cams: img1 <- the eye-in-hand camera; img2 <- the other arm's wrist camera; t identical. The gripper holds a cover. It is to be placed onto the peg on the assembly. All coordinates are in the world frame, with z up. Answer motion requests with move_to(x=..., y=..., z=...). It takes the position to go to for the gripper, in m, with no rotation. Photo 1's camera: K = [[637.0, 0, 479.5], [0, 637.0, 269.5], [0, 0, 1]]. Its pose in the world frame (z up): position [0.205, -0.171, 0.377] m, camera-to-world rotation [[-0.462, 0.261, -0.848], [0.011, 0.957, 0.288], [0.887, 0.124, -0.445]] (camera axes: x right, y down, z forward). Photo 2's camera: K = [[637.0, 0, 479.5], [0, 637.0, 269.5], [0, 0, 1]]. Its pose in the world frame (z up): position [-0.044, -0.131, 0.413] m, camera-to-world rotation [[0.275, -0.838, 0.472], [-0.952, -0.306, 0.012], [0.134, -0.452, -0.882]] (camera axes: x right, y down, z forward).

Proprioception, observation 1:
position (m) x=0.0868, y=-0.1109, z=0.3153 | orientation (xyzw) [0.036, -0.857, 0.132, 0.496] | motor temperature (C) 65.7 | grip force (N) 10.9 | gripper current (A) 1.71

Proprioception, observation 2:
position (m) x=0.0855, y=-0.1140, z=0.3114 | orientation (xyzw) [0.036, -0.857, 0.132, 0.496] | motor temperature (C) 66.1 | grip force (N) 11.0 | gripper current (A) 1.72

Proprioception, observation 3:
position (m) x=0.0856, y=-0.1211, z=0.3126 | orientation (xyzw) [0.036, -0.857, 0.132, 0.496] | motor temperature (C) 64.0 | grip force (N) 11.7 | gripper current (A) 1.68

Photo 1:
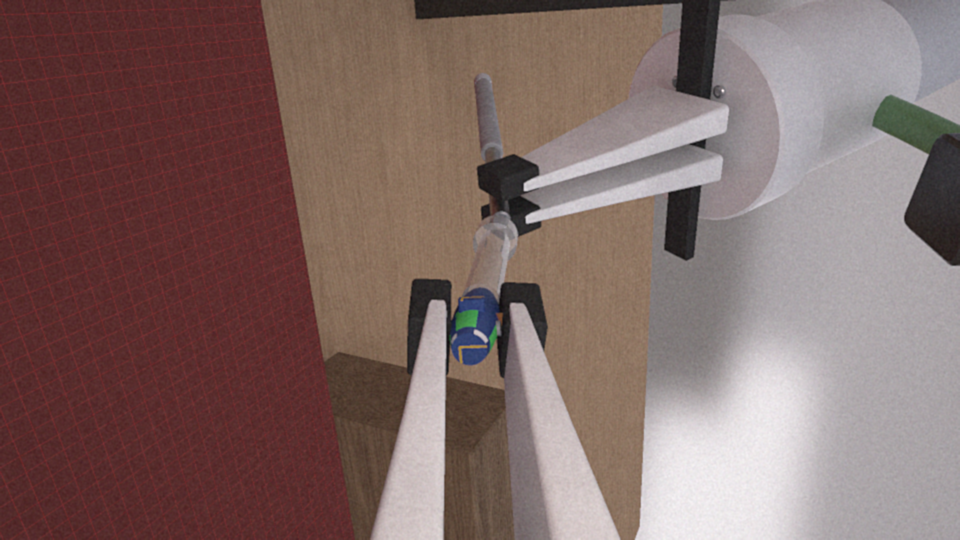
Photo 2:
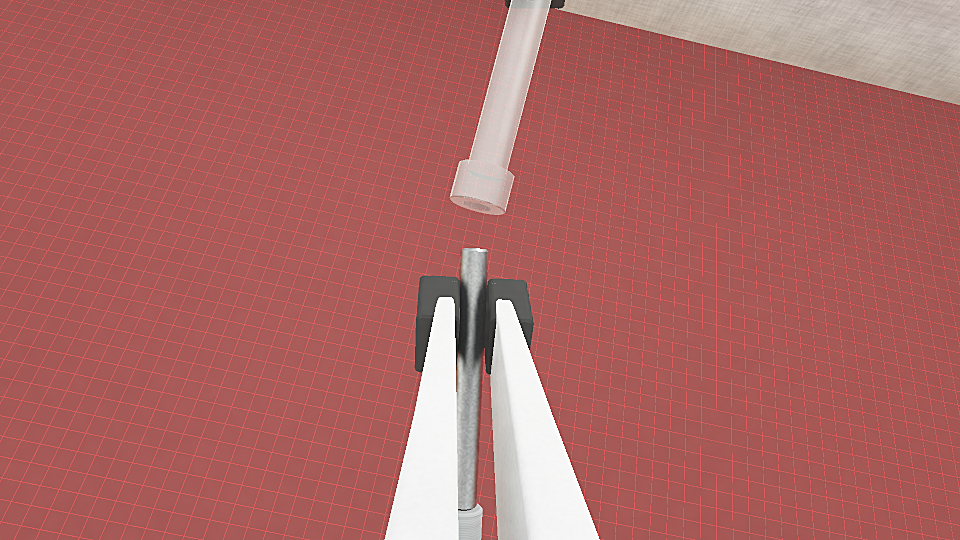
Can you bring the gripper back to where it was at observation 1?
move_to(x=0.0868, y=-0.1109, z=0.3153)
